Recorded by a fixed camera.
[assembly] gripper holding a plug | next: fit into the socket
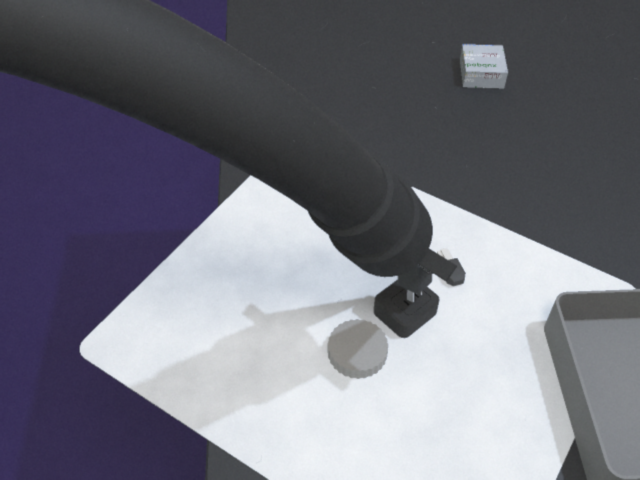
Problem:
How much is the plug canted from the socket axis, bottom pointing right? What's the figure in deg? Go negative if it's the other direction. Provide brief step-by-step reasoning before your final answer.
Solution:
Bottom at [414, 297]
30 mm back along its center line: [415, 271]
If it were straight, that would be at [418, 276]
The difference has a component of 3.7 px left
At about 1.16 px/mm, that's 3.7 / 1.16 = 3.2 mm
Its top leans asin(3.2 / 30) = 6° that way, so its bottom points right
Answer: 6
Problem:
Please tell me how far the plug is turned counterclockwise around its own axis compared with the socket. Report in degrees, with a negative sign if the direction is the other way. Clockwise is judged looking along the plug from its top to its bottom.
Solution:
7
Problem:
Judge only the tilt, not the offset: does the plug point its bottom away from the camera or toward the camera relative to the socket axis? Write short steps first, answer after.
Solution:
Bottom at [414, 297]
30 mm back along its center line: [415, 271]
If it were straight, that would be at [418, 276]
The difference has a component of 5.2 px away from the camera
At about 0.9 px/mm, that's 5.2 / 0.9 = 5.8 mm
Its top leans asin(5.8 / 30) = 11° that way, so its bottom points toward the camera
Answer: Toward
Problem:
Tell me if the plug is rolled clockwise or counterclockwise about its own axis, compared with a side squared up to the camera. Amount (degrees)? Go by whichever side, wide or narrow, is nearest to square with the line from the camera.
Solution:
35 degrees clockwise
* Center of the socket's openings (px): [411, 298]
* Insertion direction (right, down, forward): [0.00, 0.65, 0.76]
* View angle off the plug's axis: 48 degrees
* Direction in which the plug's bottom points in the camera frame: [0.06, 0.79, 0.61]
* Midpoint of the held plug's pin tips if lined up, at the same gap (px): [412, 293]
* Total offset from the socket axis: 4.3 mm
